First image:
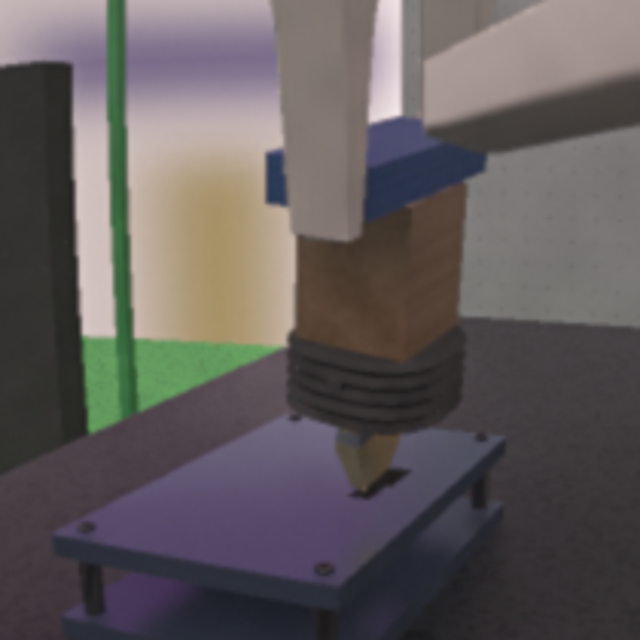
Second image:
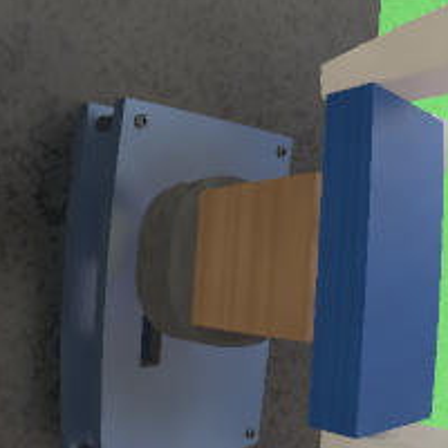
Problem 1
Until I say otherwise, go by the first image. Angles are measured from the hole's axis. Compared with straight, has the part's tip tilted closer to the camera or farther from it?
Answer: Farther from the camera.

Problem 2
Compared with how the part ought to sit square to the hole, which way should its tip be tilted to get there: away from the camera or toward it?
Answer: Toward it

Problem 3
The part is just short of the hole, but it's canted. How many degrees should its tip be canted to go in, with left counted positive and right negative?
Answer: -3°

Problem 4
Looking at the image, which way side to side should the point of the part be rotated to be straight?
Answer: Right

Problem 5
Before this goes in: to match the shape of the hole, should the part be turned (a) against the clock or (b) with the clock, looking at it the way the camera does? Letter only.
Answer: a

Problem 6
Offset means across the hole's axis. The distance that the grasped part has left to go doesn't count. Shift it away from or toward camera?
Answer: Away

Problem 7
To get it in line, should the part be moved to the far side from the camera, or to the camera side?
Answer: To the far side from the camera, 19.5 mm.

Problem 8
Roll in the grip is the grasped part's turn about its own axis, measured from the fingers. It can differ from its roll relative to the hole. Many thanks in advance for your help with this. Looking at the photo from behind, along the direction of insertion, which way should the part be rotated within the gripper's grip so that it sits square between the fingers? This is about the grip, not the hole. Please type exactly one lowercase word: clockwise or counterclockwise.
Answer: counterclockwise

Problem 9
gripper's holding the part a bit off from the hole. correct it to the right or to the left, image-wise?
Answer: to the right

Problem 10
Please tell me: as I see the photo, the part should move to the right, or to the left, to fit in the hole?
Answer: To the right

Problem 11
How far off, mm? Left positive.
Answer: 2.3 mm
